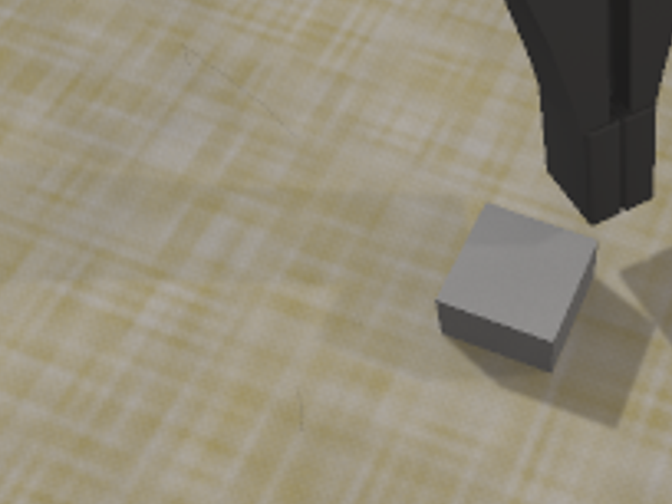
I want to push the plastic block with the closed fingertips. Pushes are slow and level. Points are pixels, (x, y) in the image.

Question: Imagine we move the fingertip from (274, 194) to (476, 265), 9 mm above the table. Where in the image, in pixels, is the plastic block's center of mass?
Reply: (518, 287)

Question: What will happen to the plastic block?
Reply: It slides along with almost no turn.
